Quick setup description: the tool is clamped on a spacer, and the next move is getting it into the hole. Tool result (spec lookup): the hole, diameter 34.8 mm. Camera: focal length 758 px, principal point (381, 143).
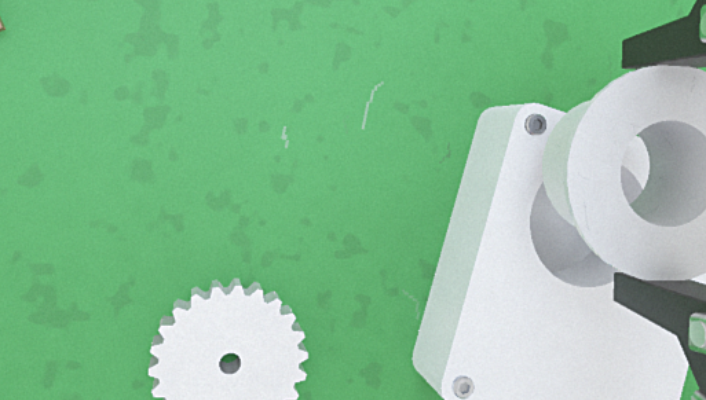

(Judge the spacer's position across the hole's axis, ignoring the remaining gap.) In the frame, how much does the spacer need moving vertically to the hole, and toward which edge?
14.5 mm, toward the bottom edge

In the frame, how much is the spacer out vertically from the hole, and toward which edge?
14.5 mm, toward the top edge

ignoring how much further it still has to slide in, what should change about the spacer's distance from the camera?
make it farther

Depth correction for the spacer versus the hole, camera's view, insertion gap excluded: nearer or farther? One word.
farther

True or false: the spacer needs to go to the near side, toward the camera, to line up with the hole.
False

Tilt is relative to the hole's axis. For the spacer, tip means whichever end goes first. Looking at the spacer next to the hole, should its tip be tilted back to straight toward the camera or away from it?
Its tip should be tilted back toward the camera.

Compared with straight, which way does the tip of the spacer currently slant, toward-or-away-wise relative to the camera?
Away from the camera

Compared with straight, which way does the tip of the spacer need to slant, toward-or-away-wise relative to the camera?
Toward the camera
